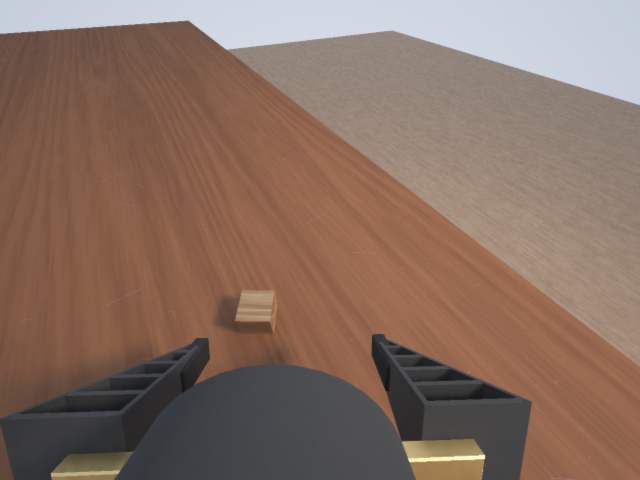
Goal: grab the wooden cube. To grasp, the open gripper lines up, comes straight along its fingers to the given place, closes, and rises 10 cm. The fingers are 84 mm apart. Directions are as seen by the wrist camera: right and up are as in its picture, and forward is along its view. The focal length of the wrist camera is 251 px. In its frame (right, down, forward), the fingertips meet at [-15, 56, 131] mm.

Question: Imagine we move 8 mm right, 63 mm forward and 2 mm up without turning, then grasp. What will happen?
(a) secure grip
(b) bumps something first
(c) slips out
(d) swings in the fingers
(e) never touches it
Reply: b

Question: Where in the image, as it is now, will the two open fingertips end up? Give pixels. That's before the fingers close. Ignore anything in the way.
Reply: [256, 309] and [365, 308]

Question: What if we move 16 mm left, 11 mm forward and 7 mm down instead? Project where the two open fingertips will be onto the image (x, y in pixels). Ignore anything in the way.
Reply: [189, 353] and [339, 349]

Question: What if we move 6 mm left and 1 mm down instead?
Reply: [197, 349] and [359, 345]

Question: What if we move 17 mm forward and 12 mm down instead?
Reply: [222, 356] and [365, 353]

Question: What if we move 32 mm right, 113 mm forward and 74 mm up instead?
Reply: [293, 221] and [380, 220]
